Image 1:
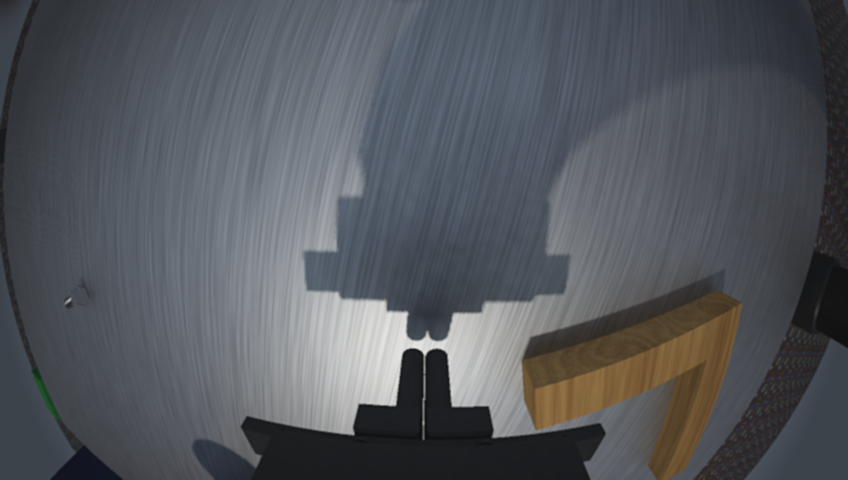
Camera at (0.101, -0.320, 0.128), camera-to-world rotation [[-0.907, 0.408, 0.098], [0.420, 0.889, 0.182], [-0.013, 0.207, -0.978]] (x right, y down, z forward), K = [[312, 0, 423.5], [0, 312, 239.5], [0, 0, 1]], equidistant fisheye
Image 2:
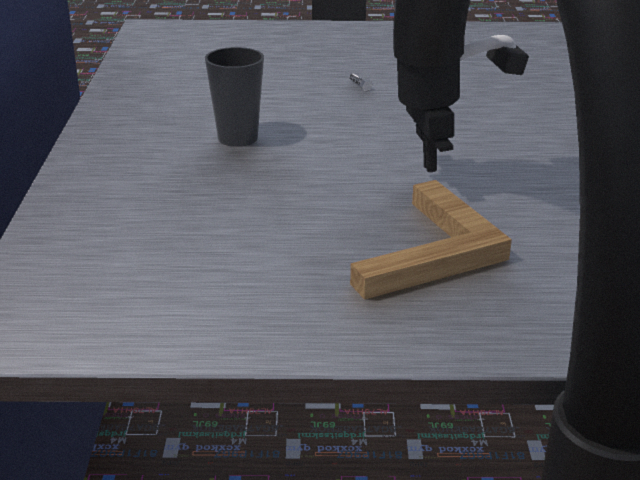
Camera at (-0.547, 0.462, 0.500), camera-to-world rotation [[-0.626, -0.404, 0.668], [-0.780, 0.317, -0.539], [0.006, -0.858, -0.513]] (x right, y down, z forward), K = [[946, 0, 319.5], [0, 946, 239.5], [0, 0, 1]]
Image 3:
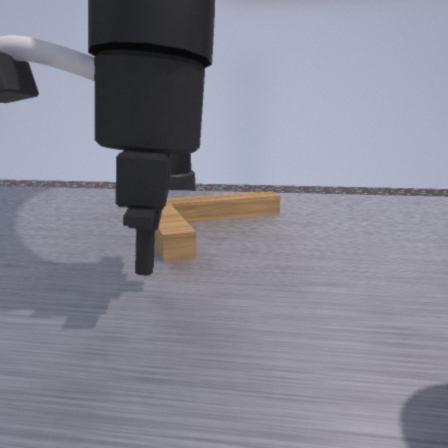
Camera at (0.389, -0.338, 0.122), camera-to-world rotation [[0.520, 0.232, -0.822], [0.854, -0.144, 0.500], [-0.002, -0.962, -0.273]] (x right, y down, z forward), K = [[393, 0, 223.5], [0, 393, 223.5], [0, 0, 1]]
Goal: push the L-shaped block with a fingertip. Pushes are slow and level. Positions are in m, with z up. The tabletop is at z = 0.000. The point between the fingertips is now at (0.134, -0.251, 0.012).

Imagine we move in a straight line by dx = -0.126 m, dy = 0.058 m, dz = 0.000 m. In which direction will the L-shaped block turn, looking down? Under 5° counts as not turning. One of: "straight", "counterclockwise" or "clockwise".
straight

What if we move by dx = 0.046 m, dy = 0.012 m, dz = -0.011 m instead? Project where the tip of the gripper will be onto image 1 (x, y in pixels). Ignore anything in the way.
(354, 391)
